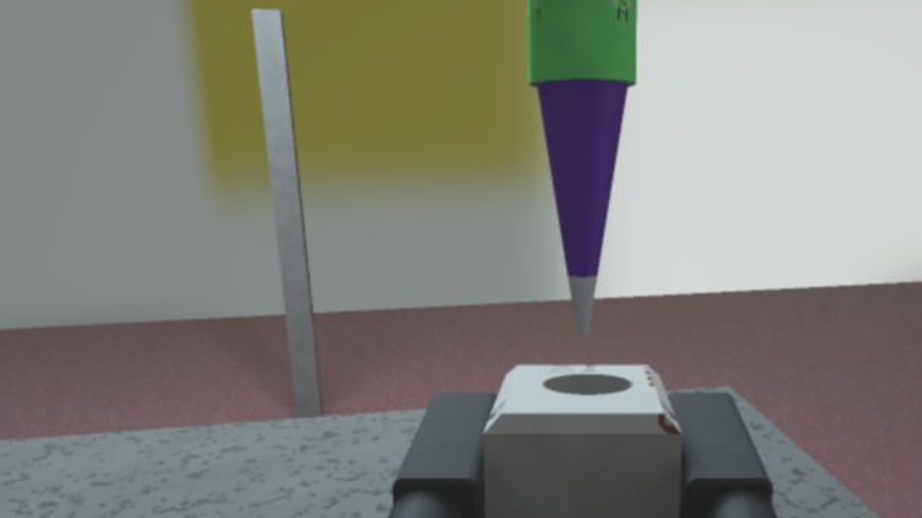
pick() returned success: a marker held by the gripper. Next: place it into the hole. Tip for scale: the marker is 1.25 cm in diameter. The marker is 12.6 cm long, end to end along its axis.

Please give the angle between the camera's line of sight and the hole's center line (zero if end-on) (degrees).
76
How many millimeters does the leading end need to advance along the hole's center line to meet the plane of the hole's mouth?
10.9 mm
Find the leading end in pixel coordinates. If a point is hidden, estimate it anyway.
(582, 335)
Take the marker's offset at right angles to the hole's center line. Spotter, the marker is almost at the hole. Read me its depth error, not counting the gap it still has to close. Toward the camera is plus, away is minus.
+19.2 mm
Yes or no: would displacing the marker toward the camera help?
No
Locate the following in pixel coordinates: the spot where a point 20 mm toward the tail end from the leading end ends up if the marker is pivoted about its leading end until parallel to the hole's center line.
(582, 170)
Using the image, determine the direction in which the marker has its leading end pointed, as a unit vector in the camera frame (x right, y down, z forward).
[0.00, 0.98, 0.20]
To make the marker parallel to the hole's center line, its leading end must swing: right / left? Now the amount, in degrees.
0 degrees
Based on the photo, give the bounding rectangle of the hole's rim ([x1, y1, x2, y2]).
[542, 373, 633, 395]
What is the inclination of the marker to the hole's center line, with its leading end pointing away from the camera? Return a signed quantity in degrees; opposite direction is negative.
0
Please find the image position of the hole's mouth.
(587, 383)
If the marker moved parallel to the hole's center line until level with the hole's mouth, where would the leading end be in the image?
(582, 419)
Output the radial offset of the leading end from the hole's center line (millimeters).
19.2
